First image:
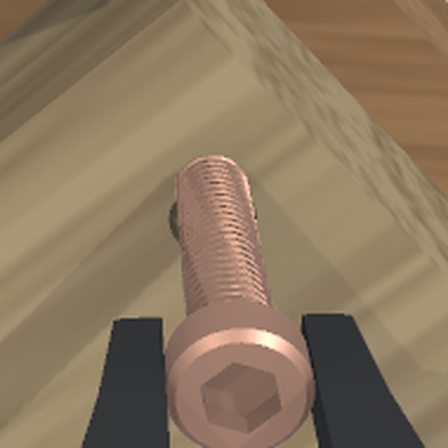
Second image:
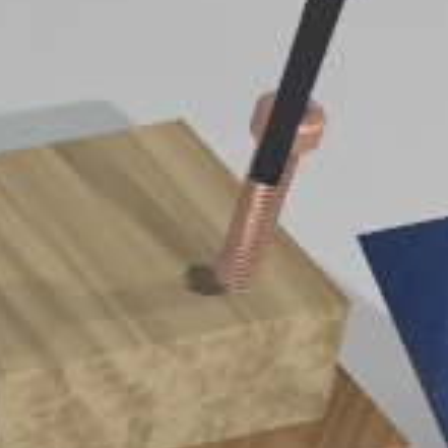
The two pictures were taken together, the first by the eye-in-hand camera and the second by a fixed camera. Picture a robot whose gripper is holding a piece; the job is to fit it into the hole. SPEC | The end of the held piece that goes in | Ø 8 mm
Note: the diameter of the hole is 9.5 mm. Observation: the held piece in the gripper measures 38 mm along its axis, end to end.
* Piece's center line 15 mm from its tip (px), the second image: (256, 214)
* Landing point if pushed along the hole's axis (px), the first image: (210, 179)
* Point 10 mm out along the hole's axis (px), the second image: (214, 235)
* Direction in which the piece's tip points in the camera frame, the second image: [-0.10, 0.73, 0.68]

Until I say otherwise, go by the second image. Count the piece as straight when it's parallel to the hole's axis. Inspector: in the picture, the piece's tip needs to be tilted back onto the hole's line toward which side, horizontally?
Right
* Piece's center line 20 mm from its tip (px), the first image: (225, 284)
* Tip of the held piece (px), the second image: (233, 279)

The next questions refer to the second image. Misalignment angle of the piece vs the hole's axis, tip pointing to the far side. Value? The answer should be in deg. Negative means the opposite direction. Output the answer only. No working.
1
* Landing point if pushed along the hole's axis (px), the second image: (232, 285)

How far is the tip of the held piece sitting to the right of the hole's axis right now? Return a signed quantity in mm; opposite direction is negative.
5.0

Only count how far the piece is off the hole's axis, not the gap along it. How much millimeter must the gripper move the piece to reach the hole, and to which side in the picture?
5.0 mm to the left
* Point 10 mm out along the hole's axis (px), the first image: (218, 273)
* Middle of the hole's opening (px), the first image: (212, 219)
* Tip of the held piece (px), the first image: (211, 186)
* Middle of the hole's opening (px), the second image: (205, 280)

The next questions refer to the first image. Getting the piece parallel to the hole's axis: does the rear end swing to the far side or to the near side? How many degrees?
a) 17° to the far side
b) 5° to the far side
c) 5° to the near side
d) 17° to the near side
b
